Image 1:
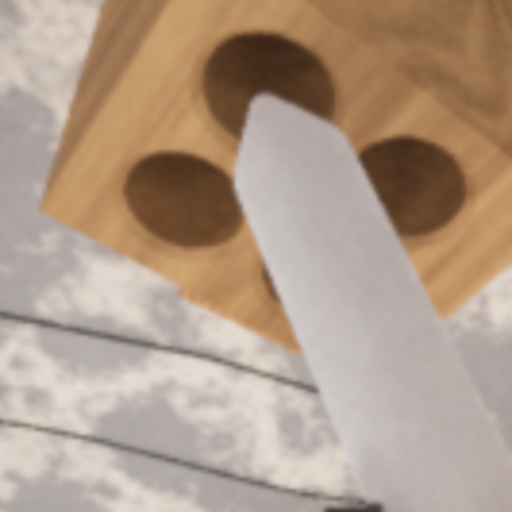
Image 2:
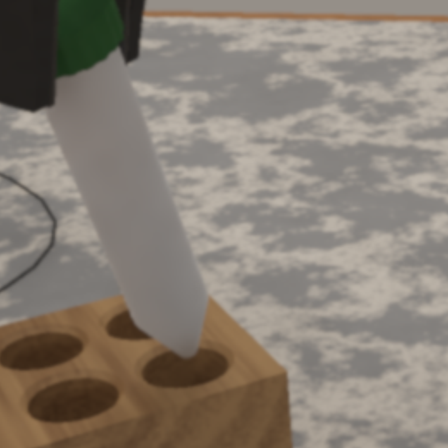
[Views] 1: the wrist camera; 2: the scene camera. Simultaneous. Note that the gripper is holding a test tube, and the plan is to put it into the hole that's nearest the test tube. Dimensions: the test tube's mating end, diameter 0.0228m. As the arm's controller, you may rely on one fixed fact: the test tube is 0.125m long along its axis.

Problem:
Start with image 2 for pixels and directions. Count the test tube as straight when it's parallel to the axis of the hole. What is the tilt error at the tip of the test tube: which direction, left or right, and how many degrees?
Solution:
Right, 11°
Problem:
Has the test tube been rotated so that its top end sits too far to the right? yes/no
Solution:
no
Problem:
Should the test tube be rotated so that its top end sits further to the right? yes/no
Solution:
yes
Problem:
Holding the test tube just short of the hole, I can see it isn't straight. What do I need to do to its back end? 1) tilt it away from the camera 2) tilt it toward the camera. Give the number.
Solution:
1
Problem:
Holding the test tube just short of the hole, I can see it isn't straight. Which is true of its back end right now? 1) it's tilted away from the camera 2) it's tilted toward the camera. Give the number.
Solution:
2
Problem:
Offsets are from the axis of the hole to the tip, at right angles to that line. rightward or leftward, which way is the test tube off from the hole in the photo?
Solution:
rightward
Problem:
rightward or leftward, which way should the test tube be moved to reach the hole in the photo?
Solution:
leftward
